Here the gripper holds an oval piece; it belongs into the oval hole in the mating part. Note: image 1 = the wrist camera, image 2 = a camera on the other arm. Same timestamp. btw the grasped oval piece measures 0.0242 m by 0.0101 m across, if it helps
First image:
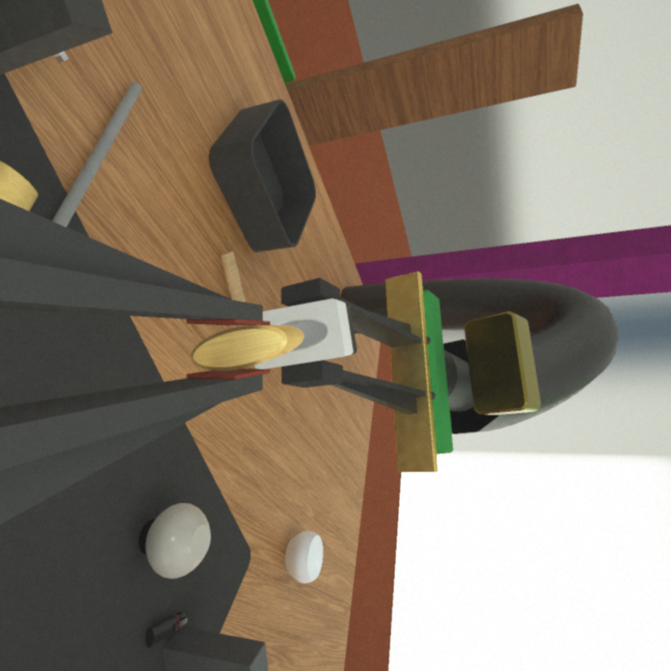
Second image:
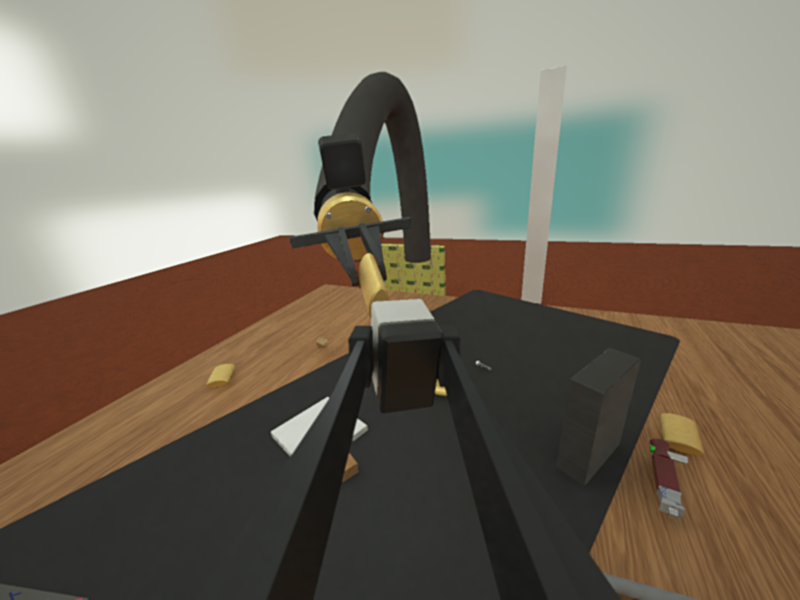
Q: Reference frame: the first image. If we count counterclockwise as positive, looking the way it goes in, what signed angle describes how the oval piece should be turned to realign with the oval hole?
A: -3°
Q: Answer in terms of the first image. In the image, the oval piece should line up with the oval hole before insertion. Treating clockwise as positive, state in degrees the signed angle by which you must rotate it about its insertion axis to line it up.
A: +3°
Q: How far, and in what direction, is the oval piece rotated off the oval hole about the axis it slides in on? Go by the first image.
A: 3 degrees counterclockwise
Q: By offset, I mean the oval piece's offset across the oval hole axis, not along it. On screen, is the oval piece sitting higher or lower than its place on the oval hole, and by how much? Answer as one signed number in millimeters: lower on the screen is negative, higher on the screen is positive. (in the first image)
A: -2.4 mm
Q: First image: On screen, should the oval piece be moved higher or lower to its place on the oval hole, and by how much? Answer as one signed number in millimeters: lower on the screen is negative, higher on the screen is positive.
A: +2.4 mm
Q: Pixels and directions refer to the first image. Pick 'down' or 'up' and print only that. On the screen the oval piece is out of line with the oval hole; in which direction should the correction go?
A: up
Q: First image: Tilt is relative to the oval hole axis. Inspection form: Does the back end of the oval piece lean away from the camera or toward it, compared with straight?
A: The back end leans 10° toward the camera.
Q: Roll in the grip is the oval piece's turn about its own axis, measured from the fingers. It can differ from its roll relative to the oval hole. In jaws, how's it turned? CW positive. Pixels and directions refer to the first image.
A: -12°
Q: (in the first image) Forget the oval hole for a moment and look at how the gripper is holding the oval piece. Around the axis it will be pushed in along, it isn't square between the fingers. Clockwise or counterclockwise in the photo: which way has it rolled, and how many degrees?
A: counterclockwise, 12 degrees
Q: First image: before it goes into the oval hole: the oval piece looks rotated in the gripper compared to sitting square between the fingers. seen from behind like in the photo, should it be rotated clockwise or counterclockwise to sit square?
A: clockwise
